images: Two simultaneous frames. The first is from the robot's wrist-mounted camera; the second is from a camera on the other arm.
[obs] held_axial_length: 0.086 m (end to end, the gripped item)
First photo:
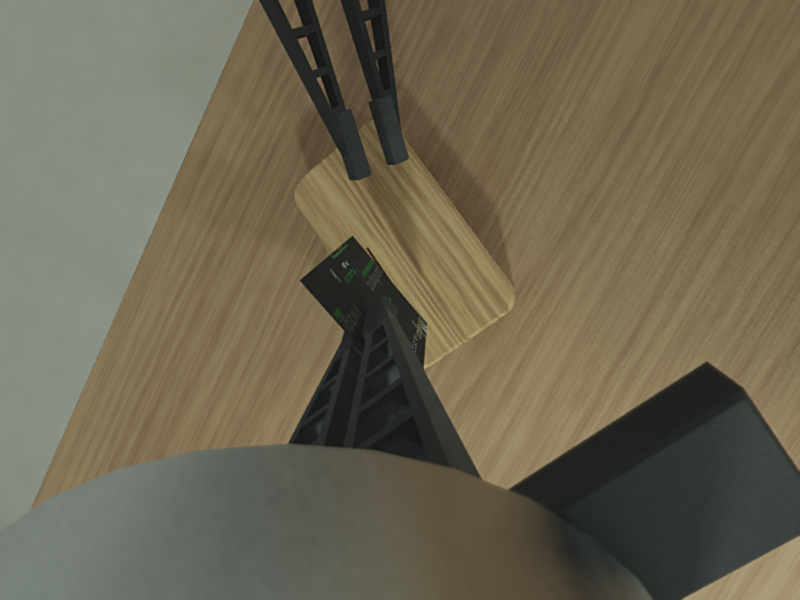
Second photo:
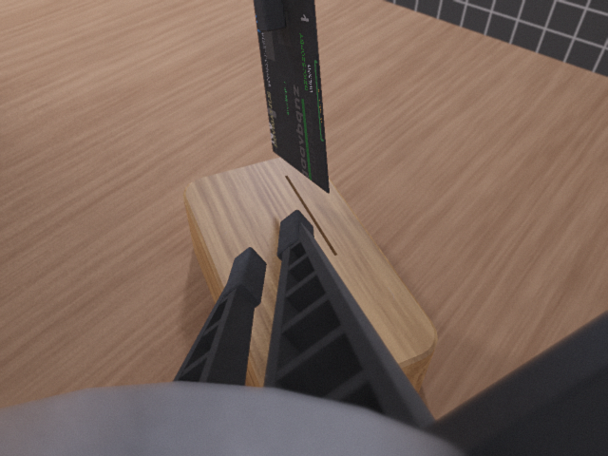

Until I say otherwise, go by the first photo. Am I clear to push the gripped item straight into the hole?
No. Tilt the gripped item's rear end 9.8° left and 15.8° toward the top of the picture, pivoting on its tip. Move the gripped item 4.6 mm left and 3.4 mm toward the bottom of the picture. Then slide it straight in.
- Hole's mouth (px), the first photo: (395, 289)
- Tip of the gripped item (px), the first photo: (389, 280)
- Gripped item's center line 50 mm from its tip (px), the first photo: (376, 312)
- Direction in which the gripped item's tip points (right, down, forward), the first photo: [0.08, -0.27, 0.96]
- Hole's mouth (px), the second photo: (309, 212)
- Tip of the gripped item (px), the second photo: (298, 170)
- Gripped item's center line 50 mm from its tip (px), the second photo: (284, 42)
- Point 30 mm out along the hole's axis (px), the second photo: (311, 160)
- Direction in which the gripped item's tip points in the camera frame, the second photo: [0.09, 0.87, 0.48]
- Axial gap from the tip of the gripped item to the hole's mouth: 26.5 mm
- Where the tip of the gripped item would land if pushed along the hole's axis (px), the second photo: (297, 216)
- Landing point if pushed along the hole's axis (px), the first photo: (403, 282)
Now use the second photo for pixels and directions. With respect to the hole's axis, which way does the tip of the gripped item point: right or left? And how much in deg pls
Right, 6.7°
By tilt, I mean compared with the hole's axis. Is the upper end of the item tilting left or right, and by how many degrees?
Left, 6.7 degrees
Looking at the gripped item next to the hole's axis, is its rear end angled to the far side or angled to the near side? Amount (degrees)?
Far side, 17.6°
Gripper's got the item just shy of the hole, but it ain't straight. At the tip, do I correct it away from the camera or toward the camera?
Away
